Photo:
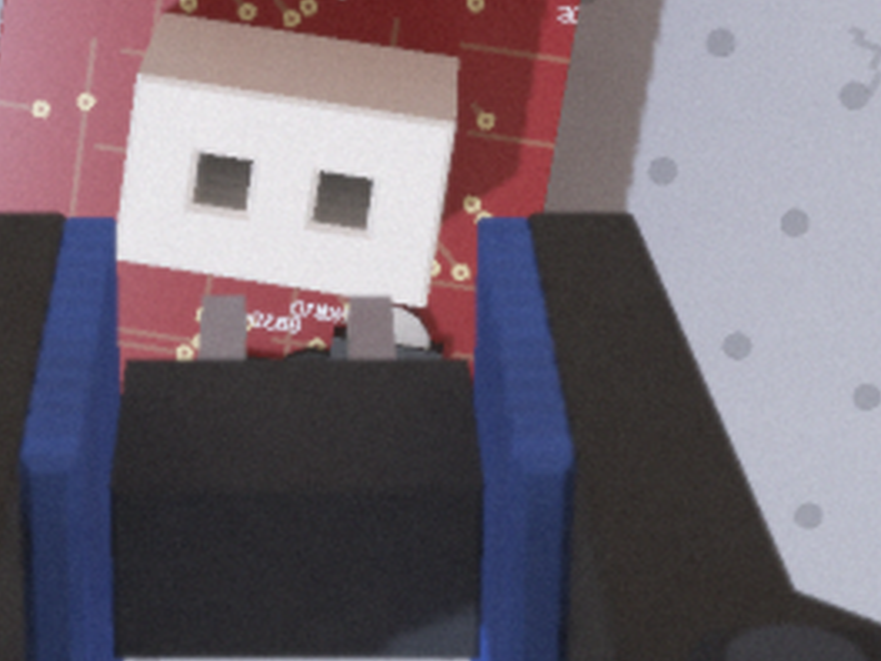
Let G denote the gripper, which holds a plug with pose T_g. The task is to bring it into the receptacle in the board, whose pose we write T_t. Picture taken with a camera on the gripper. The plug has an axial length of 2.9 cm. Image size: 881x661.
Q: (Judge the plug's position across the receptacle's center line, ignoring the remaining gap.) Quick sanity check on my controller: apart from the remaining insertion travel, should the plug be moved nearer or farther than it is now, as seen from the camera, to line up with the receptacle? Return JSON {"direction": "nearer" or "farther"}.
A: {"direction": "farther"}
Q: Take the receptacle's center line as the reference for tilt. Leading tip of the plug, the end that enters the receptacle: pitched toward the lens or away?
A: Toward the lens
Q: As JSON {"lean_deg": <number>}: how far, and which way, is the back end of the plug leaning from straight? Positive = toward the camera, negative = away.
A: {"lean_deg": -3}
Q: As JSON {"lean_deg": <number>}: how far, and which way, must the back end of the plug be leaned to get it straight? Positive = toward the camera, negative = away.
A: {"lean_deg": 3}
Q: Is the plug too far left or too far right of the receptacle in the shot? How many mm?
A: Right, 2.3 mm
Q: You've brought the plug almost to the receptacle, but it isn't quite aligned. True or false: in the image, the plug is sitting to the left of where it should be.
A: False
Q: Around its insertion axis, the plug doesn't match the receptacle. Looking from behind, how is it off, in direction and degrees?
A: Counter-clockwise by 8°
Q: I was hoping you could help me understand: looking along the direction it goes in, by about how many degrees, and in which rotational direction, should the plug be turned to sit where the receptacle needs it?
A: 8° clockwise
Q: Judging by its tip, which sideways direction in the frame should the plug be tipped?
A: Right
